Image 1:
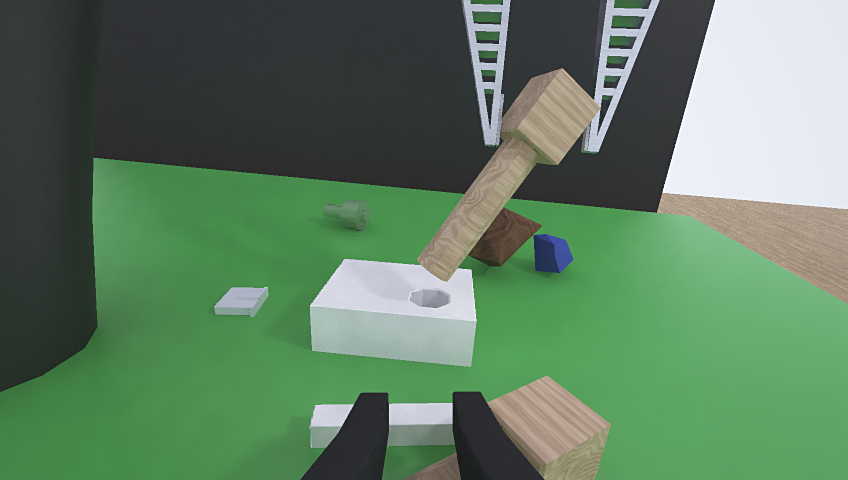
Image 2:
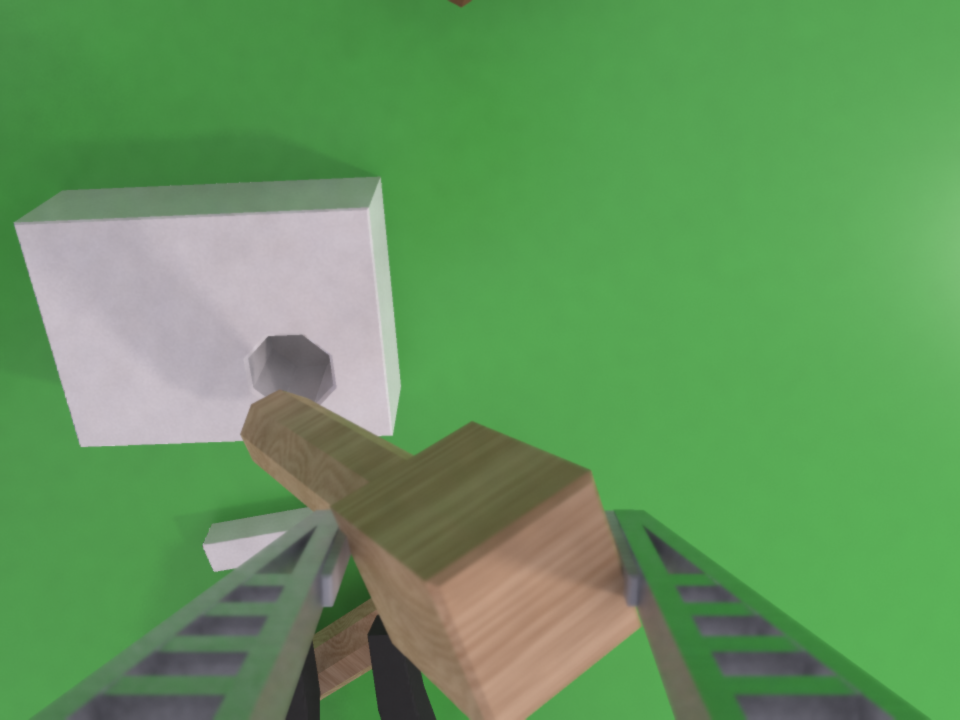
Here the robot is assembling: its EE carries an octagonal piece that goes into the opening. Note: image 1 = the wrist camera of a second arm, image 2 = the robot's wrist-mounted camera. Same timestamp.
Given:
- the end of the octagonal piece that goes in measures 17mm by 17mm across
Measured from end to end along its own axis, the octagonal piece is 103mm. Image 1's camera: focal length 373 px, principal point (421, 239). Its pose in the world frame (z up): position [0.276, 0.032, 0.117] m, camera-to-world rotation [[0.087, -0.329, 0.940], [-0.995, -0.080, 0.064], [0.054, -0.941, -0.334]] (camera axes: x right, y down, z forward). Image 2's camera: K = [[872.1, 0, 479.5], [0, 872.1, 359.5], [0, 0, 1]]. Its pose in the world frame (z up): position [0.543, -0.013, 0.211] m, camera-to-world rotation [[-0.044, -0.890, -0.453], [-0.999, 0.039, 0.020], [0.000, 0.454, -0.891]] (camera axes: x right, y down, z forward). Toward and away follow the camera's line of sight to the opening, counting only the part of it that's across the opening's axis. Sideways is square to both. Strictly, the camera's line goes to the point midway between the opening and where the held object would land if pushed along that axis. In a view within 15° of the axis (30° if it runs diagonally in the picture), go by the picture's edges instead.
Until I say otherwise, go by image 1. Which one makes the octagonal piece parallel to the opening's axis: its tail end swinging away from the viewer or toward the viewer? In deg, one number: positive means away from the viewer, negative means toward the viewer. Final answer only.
-14
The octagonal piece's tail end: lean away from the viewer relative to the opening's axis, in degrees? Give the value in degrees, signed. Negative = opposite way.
14
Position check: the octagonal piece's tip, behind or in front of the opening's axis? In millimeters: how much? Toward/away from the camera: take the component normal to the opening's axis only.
in front, 5 mm
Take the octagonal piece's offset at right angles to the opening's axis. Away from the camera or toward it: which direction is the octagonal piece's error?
Toward the camera.
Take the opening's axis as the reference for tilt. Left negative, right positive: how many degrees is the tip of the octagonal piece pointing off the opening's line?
-32°
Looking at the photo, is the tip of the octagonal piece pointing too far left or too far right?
It's pointing too far left.
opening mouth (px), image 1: (429, 296)
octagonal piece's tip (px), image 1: (431, 270)
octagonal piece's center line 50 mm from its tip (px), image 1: (494, 186)
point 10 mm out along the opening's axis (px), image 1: (430, 279)
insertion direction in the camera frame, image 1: [-0.05, 0.94, 0.33]
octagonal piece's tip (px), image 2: (280, 429)
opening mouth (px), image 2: (290, 373)
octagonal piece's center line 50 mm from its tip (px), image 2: (372, 490)
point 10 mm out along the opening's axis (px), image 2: (281, 393)
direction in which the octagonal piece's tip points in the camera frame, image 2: [-0.52, -0.15, 0.84]
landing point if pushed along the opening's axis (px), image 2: (295, 392)
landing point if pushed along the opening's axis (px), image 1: (429, 301)
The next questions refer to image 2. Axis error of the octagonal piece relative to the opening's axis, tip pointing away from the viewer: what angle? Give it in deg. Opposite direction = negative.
28
